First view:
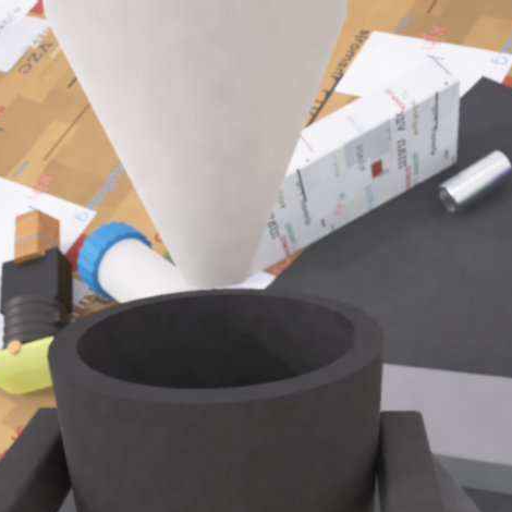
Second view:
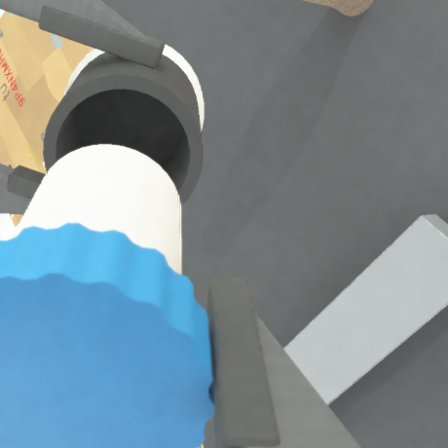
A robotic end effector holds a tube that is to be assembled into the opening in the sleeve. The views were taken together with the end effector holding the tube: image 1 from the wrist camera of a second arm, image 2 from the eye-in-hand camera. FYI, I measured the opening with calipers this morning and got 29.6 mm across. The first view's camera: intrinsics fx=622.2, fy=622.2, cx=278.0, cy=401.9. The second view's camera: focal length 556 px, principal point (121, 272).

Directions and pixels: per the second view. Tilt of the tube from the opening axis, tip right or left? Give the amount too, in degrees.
0.0 degrees
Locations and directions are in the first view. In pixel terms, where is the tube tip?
(215, 279)
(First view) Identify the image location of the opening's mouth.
(218, 332)
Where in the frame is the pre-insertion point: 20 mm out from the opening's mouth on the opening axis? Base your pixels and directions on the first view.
(206, 129)
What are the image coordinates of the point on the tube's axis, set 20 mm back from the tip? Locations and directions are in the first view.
(202, 60)
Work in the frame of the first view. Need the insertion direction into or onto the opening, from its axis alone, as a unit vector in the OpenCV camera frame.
[0.02, 0.90, 0.43]
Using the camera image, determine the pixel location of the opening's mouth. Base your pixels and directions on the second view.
(122, 157)
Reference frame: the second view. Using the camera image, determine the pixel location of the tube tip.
(119, 167)
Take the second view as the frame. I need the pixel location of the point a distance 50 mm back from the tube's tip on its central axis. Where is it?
(87, 302)
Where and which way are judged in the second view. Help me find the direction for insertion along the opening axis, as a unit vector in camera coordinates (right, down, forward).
[0.09, -0.53, 0.85]
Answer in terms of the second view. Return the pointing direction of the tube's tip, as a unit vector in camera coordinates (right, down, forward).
[0.09, -0.53, 0.85]
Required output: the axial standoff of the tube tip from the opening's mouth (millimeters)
6 mm
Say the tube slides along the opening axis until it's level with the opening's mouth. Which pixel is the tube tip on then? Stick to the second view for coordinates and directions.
(122, 157)
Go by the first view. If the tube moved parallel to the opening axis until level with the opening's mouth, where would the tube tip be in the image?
(218, 332)
